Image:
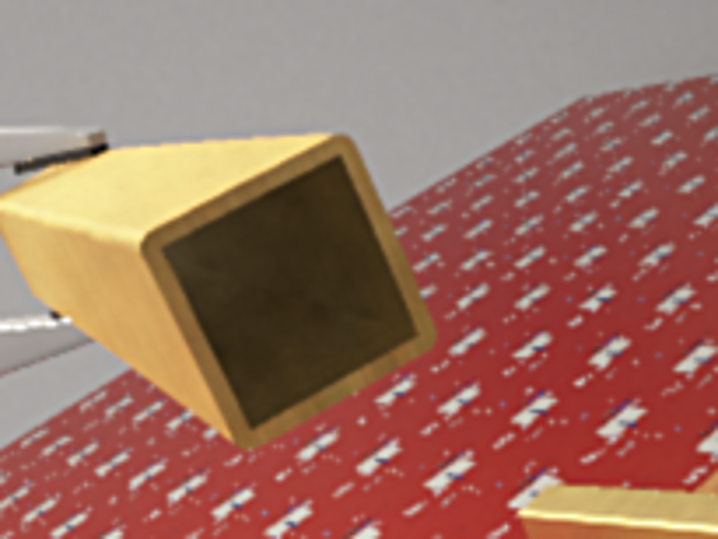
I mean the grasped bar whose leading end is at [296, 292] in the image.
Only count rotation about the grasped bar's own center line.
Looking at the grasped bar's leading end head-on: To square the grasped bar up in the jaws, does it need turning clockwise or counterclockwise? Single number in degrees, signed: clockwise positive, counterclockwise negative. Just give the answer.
14
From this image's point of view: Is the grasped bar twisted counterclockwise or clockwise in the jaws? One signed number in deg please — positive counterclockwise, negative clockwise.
14
